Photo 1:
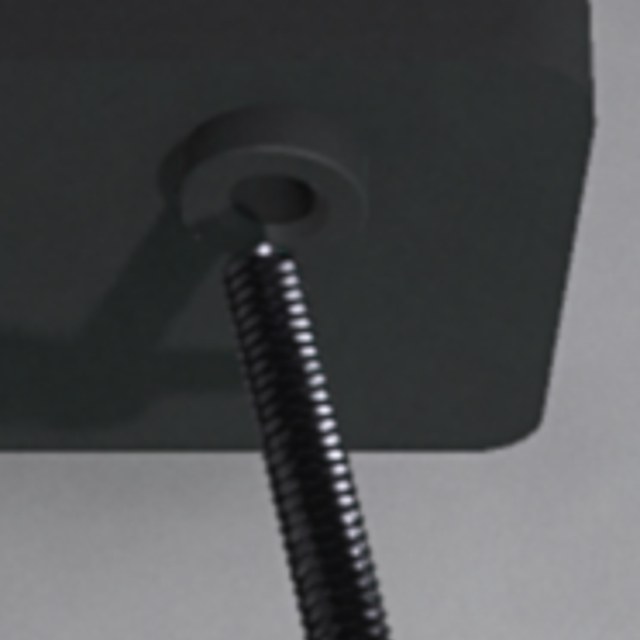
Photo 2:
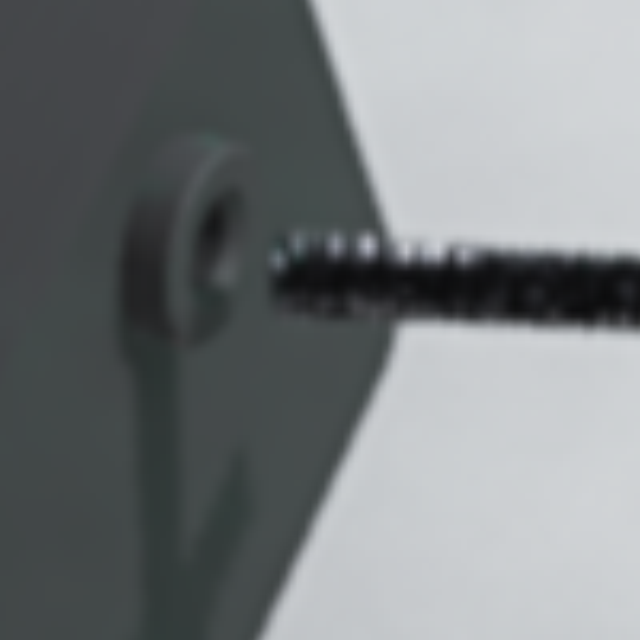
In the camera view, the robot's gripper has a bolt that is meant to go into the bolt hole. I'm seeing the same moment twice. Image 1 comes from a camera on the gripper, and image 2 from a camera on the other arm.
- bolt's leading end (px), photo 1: (260,268)

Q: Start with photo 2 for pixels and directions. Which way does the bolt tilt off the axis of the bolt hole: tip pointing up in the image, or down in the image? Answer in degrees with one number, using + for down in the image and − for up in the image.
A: 11

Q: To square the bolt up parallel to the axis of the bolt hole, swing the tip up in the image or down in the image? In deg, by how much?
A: up, 11°
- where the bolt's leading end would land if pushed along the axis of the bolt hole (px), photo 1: (261,210)
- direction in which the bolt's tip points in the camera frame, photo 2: [-1.00, -0.05, 0.07]
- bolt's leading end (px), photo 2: (280,275)
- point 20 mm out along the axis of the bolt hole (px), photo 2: (430,302)
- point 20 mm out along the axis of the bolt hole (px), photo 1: (269,395)
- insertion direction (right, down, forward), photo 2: [-0.95, -0.25, 0.16]
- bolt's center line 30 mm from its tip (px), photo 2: (620,292)
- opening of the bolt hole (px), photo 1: (273,210)
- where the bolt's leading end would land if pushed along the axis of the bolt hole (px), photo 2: (214,258)

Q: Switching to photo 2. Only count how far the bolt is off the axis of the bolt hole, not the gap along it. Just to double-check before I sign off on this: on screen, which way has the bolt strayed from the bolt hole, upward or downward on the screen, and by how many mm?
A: Downward, 1.0 mm

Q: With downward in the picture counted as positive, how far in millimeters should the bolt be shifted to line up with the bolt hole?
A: -1.0 mm
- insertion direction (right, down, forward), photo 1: [0.00, -0.95, 0.31]
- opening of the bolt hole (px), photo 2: (218,248)

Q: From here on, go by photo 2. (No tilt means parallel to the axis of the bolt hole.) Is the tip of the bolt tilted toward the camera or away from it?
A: toward

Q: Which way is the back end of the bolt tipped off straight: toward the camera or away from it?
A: The back end is tipped away from the camera.
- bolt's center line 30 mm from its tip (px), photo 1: (327,549)
